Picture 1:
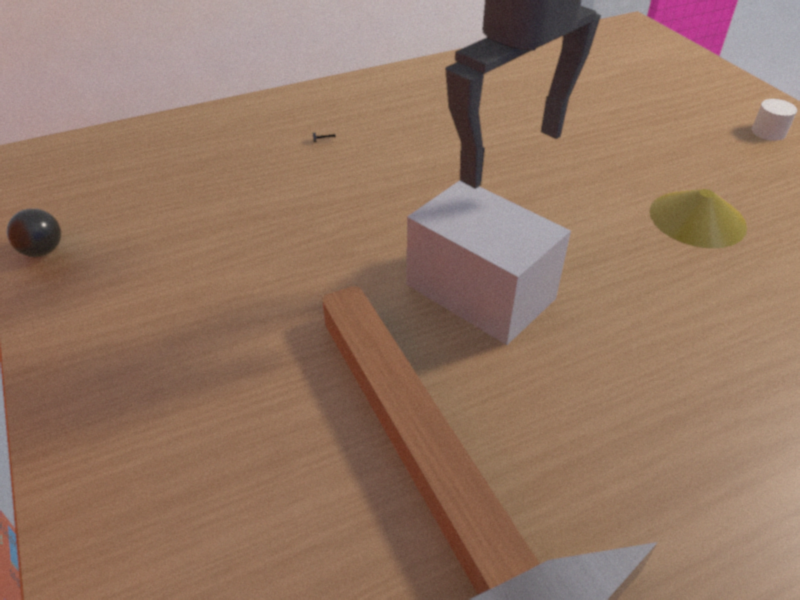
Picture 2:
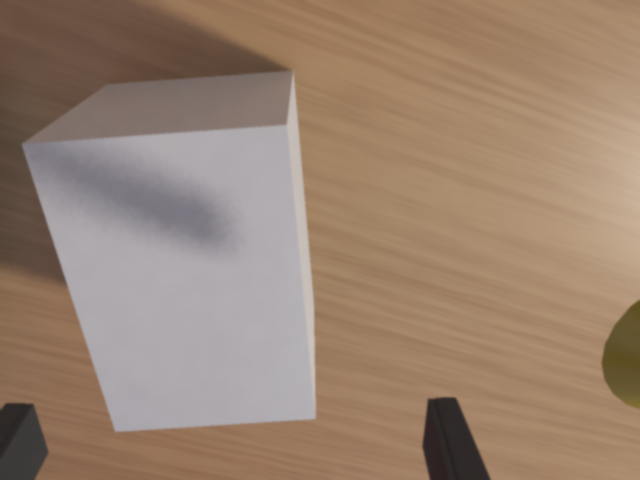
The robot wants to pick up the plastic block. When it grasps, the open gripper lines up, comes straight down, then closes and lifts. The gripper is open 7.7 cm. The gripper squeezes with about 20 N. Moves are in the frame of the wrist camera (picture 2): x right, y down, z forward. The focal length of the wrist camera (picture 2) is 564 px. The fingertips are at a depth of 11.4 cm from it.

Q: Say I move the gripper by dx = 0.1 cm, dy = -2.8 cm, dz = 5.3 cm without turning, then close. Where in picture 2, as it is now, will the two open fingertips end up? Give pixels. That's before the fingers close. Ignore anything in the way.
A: (133, 272) and (394, 269)

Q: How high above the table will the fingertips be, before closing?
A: 4.9 cm

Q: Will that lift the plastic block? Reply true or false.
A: false

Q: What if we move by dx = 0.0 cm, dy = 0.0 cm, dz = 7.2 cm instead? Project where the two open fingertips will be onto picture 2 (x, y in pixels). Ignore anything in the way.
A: (150, 354) and (384, 352)

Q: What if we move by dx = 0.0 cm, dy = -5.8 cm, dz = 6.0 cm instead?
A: (138, 175) and (388, 173)
